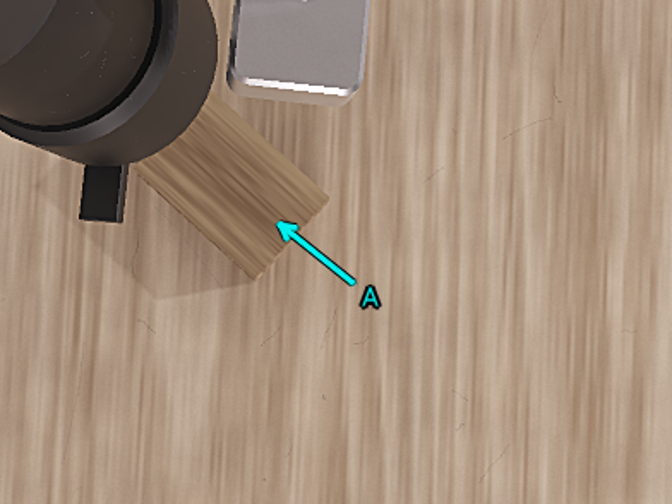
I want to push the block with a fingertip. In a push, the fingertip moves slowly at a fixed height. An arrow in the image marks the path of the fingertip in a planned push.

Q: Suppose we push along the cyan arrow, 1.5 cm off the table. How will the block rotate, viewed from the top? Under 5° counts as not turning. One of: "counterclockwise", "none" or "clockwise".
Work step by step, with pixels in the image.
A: The push goes from (352, 282) to (280, 224).
In the image, it goes mostly left.
The center of mass is at (232, 186).
The push's line passes through the center of mass.
Pushing left, through the center of mass, slides it with almost no turn.
Answer: none
